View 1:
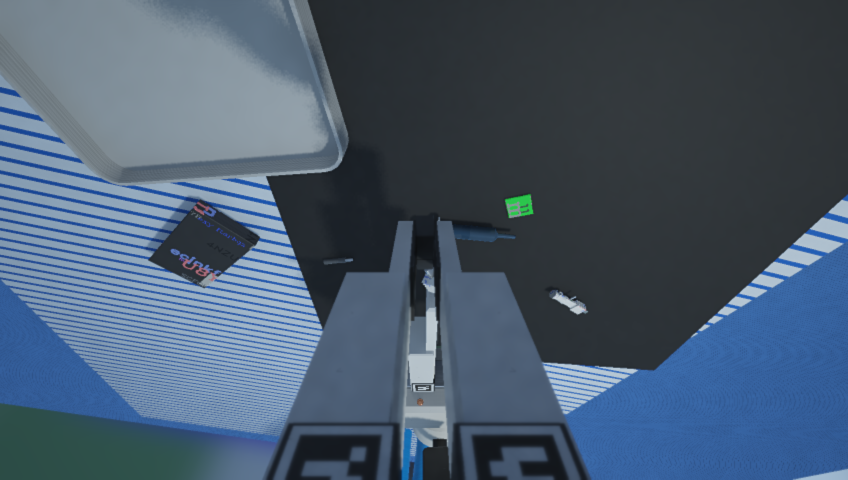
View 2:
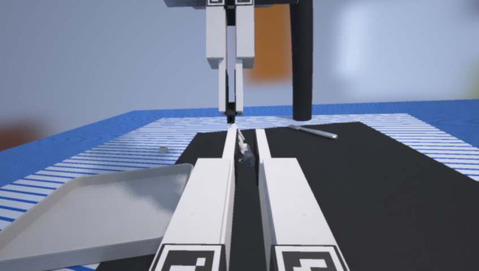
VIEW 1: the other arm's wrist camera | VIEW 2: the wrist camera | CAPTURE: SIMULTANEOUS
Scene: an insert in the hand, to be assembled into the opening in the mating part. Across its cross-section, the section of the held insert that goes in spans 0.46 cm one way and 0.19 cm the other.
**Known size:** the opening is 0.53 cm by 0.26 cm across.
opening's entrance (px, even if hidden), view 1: (424, 259)
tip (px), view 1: (427, 267)
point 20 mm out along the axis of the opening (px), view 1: (424, 278)
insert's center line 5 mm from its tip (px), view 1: (430, 271)
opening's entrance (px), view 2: (230, 119)
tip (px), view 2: (231, 125)
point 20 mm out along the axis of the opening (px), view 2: (229, 130)
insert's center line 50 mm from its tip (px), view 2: (250, 160)
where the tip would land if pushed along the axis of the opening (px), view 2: (232, 120)
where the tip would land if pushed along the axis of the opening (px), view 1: (427, 258)
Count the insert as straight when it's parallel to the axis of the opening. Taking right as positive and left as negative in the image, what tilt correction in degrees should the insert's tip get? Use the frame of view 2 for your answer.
17°
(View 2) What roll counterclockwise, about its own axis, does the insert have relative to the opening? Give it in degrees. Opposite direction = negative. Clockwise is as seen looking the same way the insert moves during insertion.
25
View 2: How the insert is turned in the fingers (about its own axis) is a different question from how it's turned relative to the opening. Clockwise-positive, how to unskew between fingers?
+25°
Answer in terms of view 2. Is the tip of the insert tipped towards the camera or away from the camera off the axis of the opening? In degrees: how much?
away, 3°
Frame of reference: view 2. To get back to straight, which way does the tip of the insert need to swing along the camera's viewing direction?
Toward the camera
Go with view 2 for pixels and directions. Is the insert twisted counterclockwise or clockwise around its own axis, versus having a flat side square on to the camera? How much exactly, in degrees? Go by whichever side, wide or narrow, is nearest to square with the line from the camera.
Hard to tell from this view: somewhere between 19° clockwise and 33° counterclockwise. I'd look again from closer, or from another side.
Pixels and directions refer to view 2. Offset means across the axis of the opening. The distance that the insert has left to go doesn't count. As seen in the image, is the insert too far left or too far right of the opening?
Too far right
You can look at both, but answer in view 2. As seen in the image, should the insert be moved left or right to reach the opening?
Left
